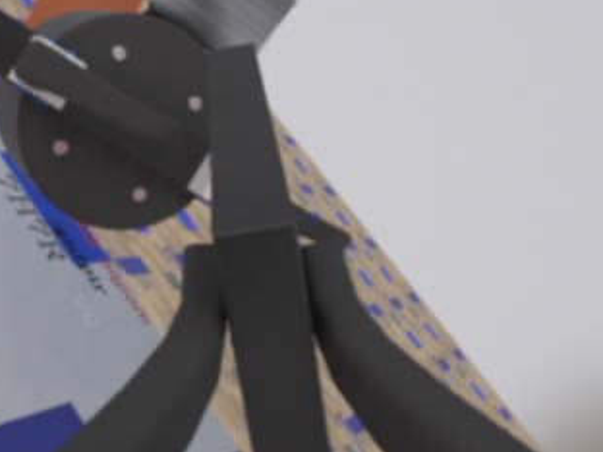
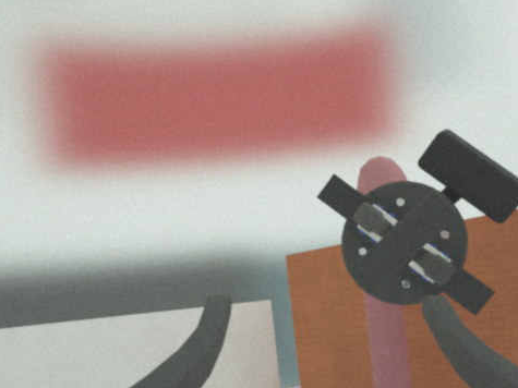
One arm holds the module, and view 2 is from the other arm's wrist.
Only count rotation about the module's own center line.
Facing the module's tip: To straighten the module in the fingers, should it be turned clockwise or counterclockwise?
counterclockwise
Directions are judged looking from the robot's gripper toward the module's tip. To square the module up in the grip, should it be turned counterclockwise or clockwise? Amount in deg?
9.9° clockwise
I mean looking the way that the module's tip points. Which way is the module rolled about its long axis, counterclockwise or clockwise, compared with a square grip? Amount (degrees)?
9.9° counterclockwise
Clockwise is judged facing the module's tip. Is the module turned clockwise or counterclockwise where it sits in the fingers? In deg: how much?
9.9° clockwise
